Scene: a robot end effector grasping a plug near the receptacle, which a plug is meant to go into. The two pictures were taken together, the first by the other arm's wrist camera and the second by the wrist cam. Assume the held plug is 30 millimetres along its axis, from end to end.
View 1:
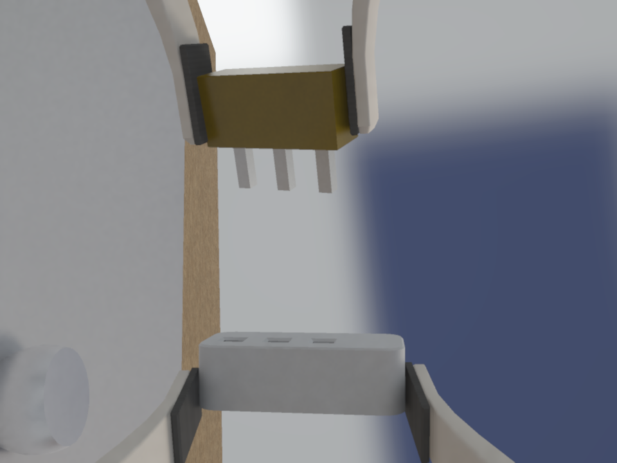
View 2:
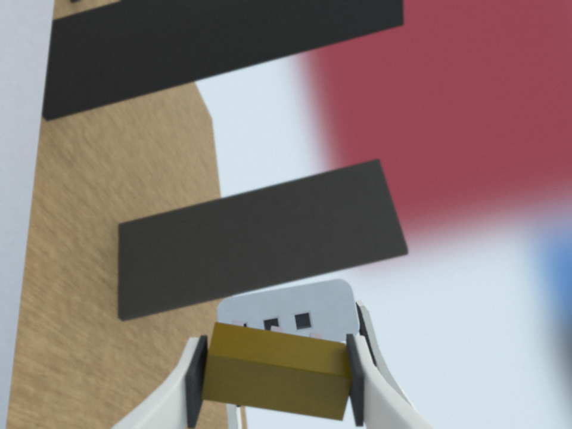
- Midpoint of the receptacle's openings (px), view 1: (277, 340)
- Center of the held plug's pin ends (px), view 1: (286, 188)
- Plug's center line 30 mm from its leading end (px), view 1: (273, 71)
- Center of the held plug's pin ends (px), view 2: (276, 332)
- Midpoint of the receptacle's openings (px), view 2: (271, 326)
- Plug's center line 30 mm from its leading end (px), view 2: (276, 388)
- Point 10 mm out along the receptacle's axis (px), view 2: (270, 328)
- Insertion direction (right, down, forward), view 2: [0.00, 0.13, 0.99]
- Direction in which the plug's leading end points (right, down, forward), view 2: [-0.02, -0.27, 0.96]
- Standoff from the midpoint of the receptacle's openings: 39.8 mm
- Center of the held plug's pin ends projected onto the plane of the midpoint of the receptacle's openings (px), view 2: (278, 323)
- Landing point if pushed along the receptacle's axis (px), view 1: (287, 339)

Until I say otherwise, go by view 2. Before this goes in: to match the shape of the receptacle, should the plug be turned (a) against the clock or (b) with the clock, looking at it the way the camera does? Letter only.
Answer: a

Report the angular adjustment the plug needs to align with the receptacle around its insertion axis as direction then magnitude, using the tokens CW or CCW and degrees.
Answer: CCW 20

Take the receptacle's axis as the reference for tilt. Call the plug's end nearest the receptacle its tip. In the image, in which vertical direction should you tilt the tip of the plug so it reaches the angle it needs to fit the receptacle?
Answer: Down

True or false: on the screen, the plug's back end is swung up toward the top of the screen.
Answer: False

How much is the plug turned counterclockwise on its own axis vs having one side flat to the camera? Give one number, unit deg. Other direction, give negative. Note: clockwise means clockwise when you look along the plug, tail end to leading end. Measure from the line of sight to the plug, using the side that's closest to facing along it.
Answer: -11

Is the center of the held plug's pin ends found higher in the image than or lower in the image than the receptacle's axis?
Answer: Higher

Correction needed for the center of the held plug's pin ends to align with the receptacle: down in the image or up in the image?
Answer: Down

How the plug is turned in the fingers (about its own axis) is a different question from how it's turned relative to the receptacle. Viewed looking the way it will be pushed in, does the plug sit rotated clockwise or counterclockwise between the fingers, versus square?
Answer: clockwise

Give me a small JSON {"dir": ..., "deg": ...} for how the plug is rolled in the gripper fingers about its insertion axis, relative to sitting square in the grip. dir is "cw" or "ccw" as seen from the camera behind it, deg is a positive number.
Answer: {"dir": "cw", "deg": 12}

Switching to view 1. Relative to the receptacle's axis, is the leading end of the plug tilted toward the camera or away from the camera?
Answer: Away

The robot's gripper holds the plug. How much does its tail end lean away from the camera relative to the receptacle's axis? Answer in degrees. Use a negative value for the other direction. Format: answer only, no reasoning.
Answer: -22
